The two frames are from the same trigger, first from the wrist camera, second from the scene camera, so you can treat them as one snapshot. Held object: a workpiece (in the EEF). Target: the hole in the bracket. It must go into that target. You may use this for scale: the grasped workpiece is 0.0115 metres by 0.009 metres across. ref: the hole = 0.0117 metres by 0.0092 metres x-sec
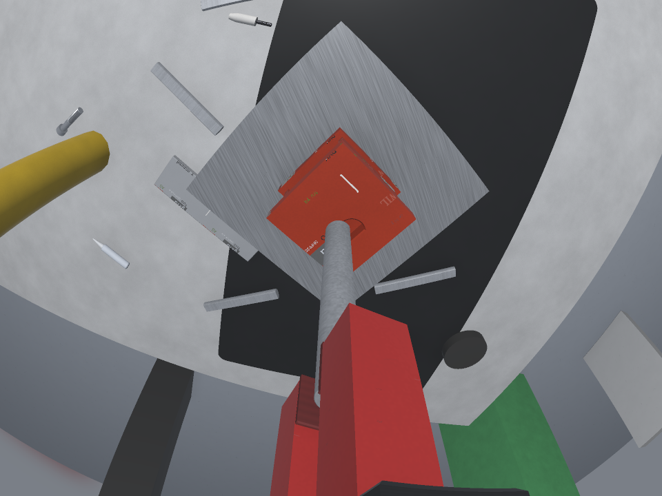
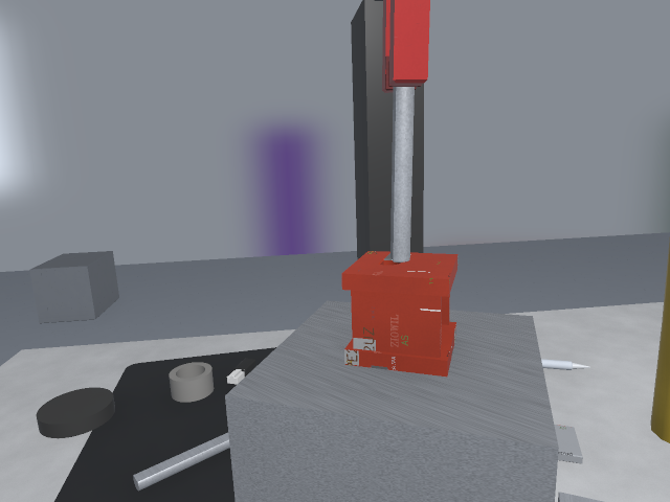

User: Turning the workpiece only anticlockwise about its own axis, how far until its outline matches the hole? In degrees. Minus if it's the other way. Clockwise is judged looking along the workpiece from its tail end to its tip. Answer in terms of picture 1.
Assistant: -19.7
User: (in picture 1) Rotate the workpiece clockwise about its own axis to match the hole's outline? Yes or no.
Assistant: yes
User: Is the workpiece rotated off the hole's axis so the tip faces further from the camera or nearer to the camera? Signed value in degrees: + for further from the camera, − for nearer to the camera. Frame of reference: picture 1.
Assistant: +1.2
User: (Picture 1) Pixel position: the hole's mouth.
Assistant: (351, 231)
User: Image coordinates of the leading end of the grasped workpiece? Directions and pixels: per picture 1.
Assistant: (338, 232)
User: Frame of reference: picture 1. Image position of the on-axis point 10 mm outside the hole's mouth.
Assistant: (352, 241)
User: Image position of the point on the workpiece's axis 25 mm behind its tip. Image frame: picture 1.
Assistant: (338, 259)
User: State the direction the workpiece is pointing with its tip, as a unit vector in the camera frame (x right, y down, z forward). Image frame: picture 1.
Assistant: [0.00, -0.46, 0.89]
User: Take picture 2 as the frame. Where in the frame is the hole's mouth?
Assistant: (388, 261)
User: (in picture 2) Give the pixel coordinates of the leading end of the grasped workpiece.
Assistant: (398, 259)
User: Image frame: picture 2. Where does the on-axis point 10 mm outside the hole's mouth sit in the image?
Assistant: (388, 241)
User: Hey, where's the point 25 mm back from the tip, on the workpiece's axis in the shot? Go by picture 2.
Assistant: (399, 209)
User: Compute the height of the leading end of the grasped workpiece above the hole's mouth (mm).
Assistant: 0
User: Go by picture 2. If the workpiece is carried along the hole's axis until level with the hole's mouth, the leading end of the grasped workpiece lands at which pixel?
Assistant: (398, 260)
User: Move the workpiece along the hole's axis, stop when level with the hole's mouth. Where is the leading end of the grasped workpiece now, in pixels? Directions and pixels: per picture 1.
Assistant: (338, 231)
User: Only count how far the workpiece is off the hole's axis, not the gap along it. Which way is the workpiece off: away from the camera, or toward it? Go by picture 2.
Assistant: away
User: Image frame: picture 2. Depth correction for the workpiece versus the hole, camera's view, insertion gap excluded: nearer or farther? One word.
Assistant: nearer
